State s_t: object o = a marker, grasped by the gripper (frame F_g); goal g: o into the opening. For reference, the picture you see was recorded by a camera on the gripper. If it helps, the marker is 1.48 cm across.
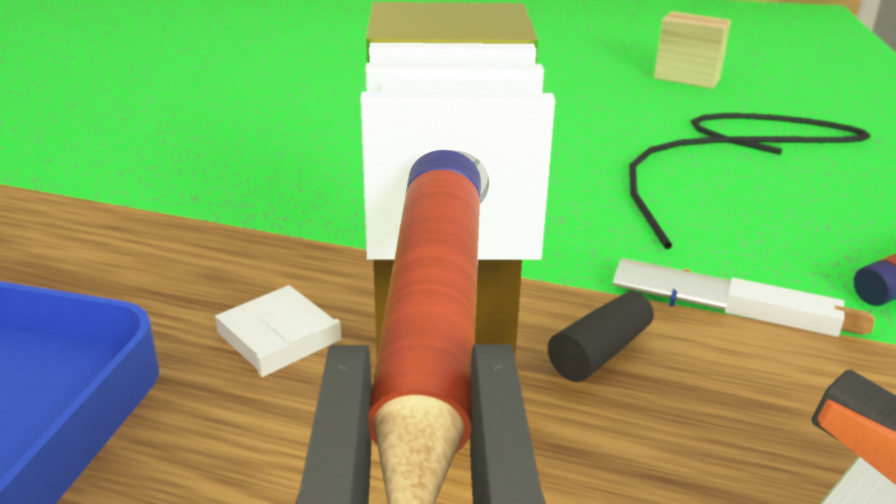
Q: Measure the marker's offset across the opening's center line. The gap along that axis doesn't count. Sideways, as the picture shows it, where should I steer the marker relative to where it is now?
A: Further right
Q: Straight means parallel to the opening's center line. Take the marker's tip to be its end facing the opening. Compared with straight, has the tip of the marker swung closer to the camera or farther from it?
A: closer
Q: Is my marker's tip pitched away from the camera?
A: No.
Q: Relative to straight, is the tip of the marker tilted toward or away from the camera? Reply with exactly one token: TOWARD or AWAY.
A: TOWARD
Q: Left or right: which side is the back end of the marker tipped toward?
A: Left
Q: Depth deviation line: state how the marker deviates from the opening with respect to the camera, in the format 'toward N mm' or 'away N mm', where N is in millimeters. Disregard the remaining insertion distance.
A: toward 2.9 mm
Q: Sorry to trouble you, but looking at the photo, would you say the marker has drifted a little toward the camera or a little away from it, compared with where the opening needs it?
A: toward
